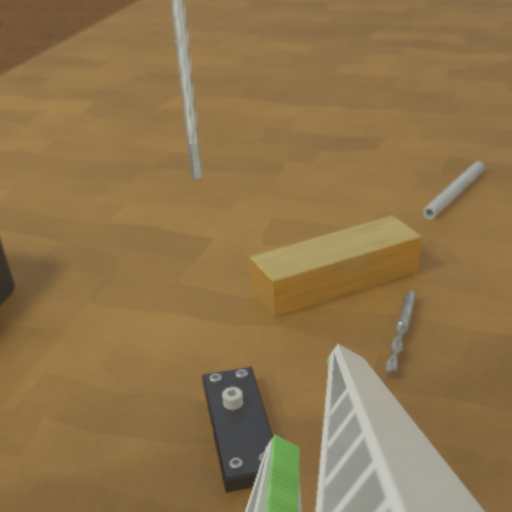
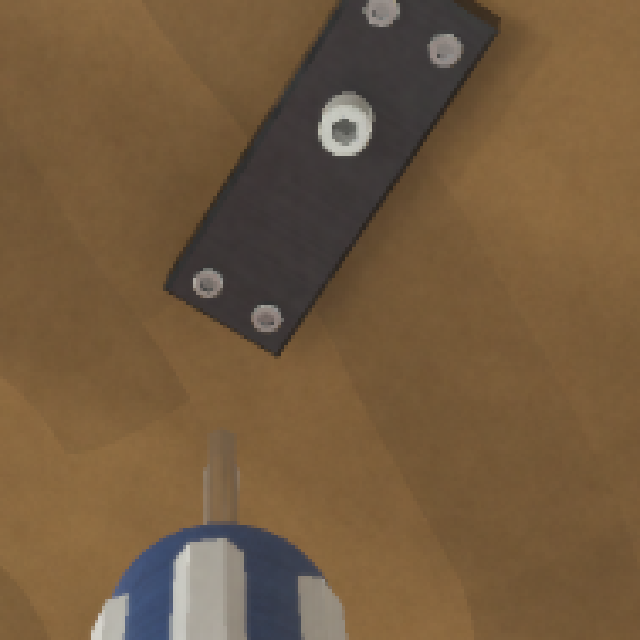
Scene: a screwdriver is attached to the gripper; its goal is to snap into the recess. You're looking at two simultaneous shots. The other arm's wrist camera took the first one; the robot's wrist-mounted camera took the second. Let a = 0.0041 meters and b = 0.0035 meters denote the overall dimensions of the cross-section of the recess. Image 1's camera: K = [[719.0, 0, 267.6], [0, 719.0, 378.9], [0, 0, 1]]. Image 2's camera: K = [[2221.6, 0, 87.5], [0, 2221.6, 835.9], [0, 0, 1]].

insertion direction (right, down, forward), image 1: [0.04, 0.77, 0.64]
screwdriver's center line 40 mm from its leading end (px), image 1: (180, 25)
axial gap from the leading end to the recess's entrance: 88.1 mm
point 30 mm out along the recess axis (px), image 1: (225, 327)
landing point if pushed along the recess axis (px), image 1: (223, 404)
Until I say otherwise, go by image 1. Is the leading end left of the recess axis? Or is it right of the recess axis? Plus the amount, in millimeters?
left, 3.7 mm
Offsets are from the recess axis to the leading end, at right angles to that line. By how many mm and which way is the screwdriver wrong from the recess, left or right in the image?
3.7 mm left
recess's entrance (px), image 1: (232, 392)
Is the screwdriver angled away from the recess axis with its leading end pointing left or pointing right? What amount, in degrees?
right, 0.1°
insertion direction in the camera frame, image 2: [0.17, -0.61, 0.77]
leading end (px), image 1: (197, 178)
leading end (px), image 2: (221, 441)
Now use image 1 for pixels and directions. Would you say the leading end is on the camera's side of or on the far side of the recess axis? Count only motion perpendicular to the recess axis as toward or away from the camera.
camera's side
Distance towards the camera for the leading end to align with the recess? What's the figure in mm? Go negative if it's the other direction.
-5.9
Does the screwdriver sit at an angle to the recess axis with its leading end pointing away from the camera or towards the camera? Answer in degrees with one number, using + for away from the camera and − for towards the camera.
-12.2
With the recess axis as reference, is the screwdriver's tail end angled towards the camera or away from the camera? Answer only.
away
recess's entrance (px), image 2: (344, 131)
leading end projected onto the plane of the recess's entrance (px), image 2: (298, 148)
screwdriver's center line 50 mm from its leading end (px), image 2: (222, 612)
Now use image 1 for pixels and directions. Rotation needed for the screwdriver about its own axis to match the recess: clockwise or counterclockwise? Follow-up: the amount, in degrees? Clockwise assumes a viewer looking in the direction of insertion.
Hard to tell from this view: somewhere between 10.0° clockwise and 23.0° counterclockwise. A closer look or another angle would help.
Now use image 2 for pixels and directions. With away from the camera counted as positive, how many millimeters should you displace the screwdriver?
-3.9 mm
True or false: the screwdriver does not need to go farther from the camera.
True
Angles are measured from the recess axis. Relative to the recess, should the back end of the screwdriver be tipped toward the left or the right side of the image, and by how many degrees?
Toward the left side, 4.9 degrees
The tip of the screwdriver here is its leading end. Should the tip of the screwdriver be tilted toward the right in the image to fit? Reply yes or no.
yes
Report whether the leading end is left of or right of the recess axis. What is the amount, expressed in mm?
left, 5.8 mm
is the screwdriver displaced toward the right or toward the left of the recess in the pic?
toward the left
